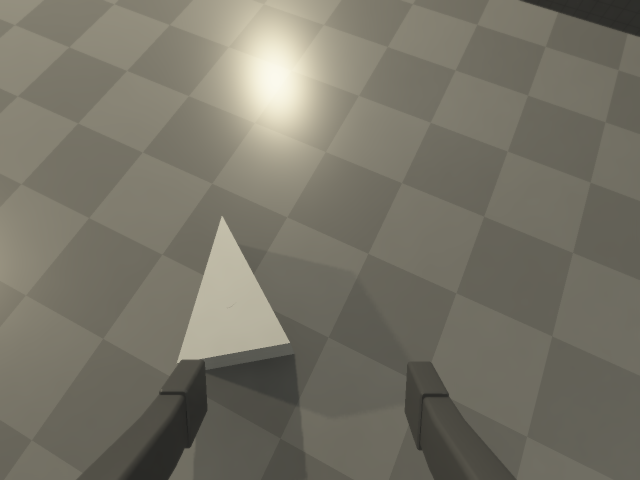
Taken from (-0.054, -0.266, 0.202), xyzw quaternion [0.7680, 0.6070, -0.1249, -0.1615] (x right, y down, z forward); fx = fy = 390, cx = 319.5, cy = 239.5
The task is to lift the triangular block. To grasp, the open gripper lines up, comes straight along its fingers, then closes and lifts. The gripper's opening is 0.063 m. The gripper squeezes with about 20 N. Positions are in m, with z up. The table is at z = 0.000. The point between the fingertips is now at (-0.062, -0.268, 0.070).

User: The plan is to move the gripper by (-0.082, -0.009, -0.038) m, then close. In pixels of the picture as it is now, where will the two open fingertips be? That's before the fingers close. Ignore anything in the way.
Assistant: (188, 220) and (318, 221)

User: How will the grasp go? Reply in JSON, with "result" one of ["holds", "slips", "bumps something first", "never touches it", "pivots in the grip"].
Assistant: {"result": "holds"}
